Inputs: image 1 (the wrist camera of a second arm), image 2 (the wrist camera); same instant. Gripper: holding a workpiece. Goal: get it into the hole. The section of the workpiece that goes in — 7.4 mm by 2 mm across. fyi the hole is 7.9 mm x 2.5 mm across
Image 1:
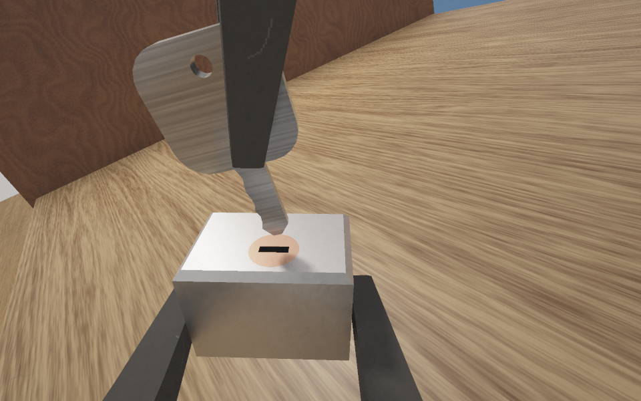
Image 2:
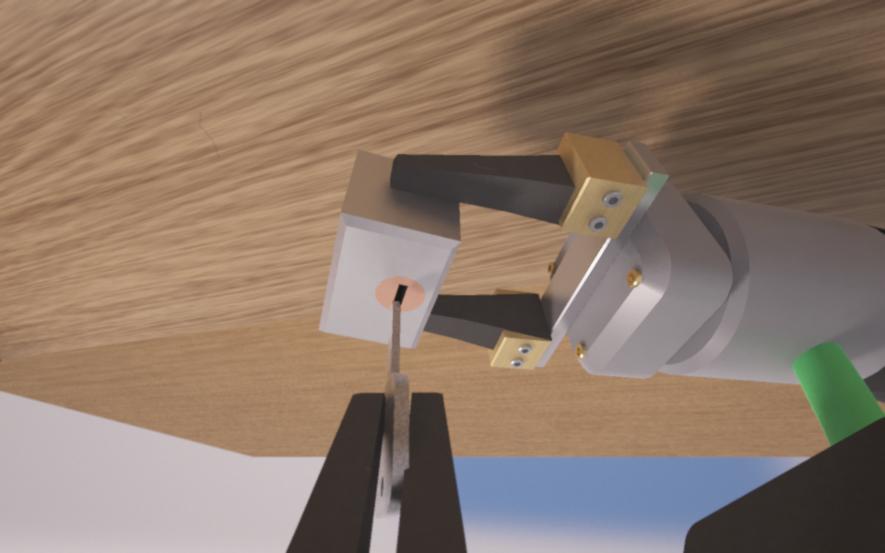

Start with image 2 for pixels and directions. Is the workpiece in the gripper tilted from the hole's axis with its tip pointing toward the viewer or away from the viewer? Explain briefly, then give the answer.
If it were straight, the workpiece would be seen about 47° from end-on
It's seen about 62° from end-on
Its tail end leans 62 - 47 = 15° away from the viewer, so its tip points toward the viewer
=> Toward
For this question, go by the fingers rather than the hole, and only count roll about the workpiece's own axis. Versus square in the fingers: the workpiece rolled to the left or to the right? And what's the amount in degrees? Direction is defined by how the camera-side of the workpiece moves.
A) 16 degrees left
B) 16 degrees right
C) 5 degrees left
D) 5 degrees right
B
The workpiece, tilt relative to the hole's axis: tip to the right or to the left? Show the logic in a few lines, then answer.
Tip at (394, 303)
30 mm back along its center line: (391, 421)
If it were straight, that would be at (383, 407)
The difference has a component of 9.5 px to the right
At about 4.63 px/mm, that's 9.5 / 4.63 = 2.1 mm
Its tail end leans asin(2.1 / 30) = 4° that way, so its tip points to the left
=> Left
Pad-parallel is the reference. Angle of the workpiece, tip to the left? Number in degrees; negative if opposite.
2
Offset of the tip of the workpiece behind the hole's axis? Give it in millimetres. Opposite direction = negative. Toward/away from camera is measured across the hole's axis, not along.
-1.5
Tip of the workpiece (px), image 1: (278, 232)
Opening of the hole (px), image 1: (273, 249)
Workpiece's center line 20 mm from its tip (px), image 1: (249, 168)
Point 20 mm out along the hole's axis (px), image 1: (267, 182)
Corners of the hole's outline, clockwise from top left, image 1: (259, 246), (289, 246), (288, 252), (258, 252)
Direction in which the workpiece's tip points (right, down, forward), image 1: [0.25, 0.77, 0.58]
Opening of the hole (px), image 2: (400, 294)
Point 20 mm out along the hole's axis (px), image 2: (394, 355)
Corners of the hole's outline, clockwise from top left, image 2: (399, 283), (408, 285), (401, 305), (392, 303)
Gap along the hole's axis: 4.7 mm
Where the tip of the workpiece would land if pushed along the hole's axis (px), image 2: (396, 290)
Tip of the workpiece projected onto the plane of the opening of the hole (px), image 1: (279, 246)
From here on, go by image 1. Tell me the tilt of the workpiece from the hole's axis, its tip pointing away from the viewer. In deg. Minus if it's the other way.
3
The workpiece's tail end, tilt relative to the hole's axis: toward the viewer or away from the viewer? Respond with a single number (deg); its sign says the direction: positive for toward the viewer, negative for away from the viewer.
3
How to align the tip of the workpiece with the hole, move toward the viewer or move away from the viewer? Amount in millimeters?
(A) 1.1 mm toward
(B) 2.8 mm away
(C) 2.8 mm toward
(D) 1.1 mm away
A
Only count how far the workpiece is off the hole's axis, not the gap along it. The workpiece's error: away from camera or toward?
Away from the camera.
